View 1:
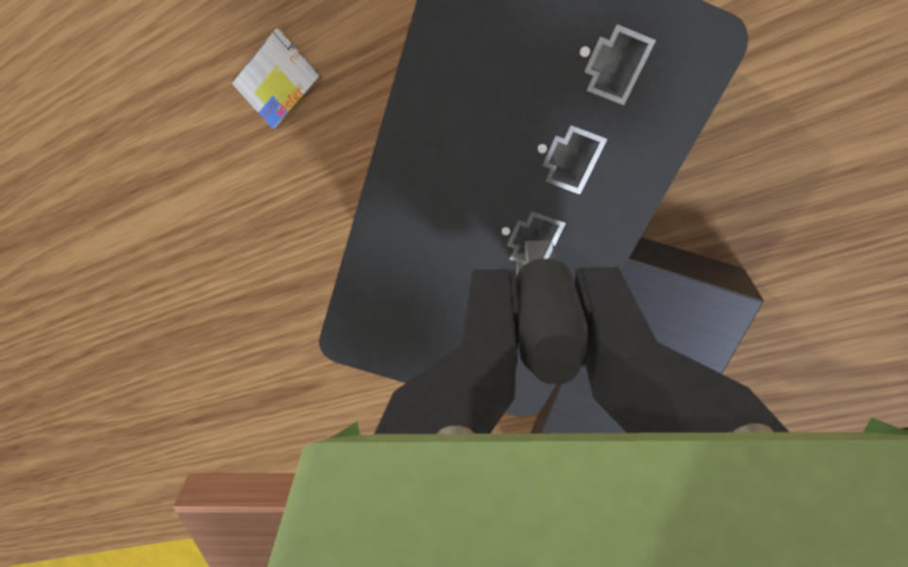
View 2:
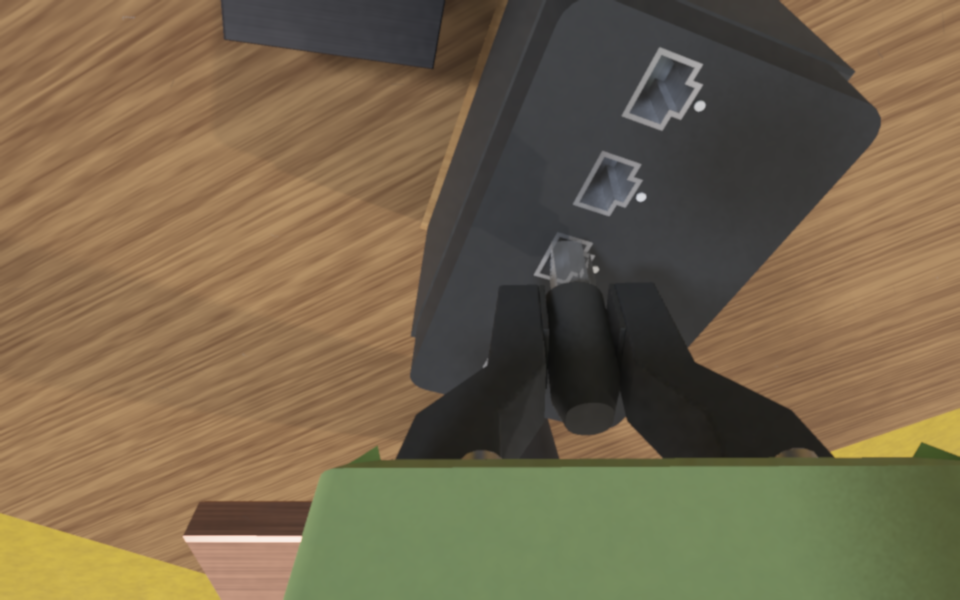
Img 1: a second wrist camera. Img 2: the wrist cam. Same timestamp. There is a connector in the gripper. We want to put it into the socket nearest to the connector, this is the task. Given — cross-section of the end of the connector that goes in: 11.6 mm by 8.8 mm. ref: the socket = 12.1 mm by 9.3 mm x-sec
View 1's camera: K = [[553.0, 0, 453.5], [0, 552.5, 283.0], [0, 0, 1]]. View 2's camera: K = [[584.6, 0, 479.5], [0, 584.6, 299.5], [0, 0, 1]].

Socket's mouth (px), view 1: (537, 241)
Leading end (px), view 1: (538, 261)
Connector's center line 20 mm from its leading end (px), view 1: (545, 299)
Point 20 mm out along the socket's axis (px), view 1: (546, 278)
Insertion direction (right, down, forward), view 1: [0.03, -0.48, 0.88]
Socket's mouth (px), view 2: (562, 259)
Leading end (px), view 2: (564, 259)
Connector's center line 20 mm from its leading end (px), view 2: (574, 323)
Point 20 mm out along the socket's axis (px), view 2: (569, 318)
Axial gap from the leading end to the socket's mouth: 4.4 mm
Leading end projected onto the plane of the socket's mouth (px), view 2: (563, 247)
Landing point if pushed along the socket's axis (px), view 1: (536, 254)
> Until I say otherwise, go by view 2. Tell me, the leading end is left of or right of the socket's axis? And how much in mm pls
Right, 0.5 mm
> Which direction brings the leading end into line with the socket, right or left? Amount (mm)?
Left, 0.5 mm
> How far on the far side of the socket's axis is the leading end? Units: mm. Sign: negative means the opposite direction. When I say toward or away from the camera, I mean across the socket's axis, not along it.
-3.5
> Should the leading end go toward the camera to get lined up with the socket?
No
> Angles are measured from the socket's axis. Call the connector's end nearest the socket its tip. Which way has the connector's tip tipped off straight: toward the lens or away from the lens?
Toward the lens, by 3°.
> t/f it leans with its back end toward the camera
false
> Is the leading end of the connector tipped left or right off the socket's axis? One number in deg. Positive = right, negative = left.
-1
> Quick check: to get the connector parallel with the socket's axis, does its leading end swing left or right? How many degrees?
Right, 1°
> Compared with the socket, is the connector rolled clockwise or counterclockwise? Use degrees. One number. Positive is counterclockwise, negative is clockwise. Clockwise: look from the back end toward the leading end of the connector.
22
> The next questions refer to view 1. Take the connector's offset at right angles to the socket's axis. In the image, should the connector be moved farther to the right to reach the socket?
Yes
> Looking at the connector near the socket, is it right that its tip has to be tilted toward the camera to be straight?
Yes
